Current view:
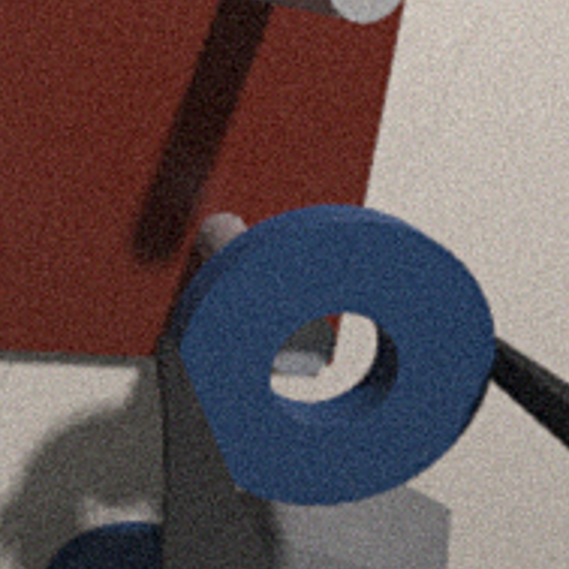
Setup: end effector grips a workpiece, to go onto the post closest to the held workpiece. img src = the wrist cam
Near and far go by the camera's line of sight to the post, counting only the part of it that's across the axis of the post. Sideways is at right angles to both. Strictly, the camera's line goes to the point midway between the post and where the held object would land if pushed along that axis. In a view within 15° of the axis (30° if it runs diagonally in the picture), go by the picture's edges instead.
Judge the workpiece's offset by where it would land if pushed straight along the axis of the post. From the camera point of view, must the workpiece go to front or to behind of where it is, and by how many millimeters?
To front, 1.4 mm

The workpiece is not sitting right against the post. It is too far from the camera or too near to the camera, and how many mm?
Too far from the camera, by 1.4 mm.

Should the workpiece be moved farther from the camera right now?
No

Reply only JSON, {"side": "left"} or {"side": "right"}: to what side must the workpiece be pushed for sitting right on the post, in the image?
{"side": "left"}

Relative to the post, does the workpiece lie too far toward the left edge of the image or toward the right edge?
It lies too far toward the right edge.

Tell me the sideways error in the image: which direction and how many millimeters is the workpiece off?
Right, 1.6 mm
